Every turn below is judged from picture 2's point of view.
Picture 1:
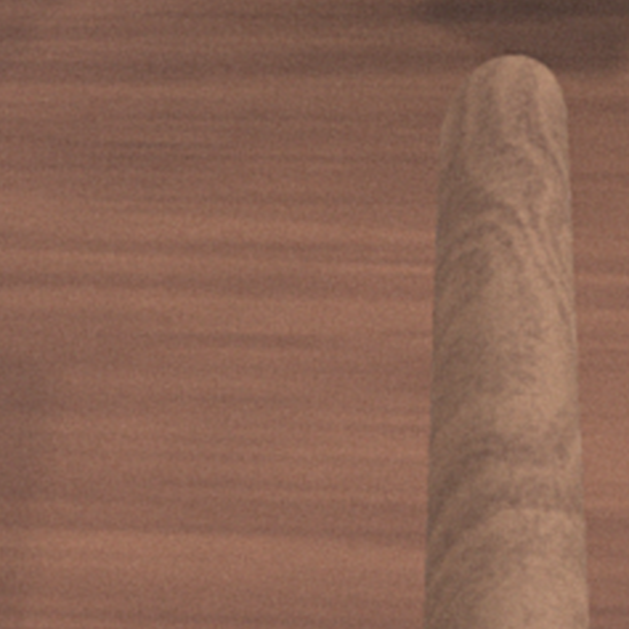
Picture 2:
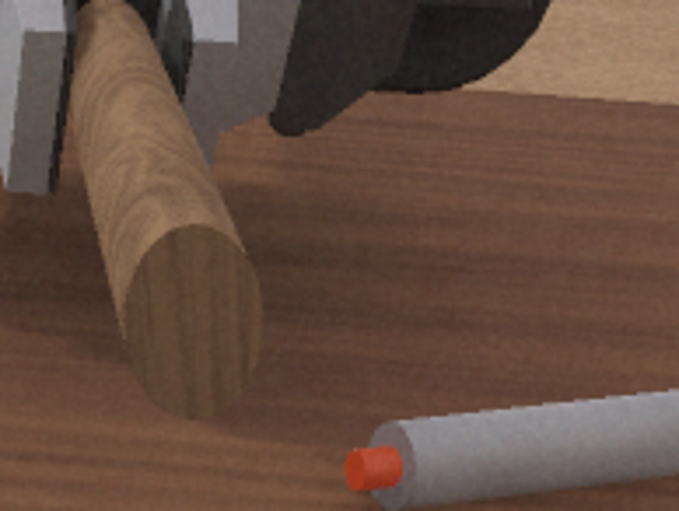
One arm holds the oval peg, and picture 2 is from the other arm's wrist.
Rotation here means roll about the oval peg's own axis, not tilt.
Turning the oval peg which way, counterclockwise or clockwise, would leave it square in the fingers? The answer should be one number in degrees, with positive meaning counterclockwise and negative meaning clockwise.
-13

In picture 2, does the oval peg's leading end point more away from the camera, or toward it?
toward
